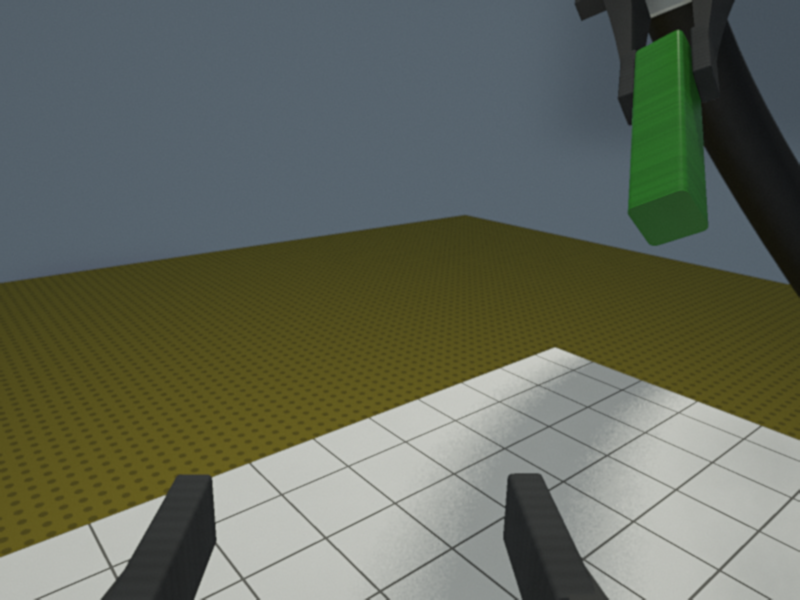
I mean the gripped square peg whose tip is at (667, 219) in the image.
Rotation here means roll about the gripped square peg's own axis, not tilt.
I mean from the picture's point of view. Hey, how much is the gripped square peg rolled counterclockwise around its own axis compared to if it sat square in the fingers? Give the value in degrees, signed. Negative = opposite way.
9
